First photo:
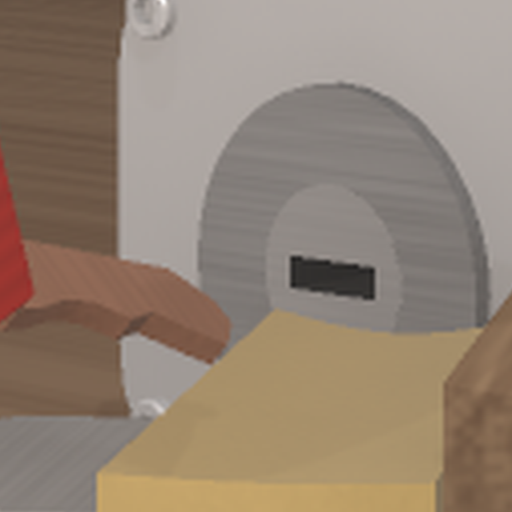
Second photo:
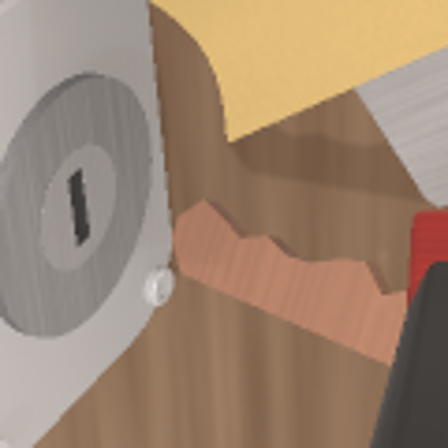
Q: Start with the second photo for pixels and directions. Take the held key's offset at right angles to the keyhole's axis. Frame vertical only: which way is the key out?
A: Toward the top
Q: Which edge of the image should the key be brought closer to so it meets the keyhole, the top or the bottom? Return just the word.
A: bottom
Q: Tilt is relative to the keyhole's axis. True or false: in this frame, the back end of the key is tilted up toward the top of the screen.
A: False
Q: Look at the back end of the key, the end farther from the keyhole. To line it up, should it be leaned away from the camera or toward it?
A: Away
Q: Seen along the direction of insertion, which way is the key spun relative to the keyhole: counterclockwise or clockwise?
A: It's spun clockwise.
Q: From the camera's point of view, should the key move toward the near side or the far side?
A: Toward the near side.
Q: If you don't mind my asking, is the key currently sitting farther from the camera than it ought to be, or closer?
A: farther
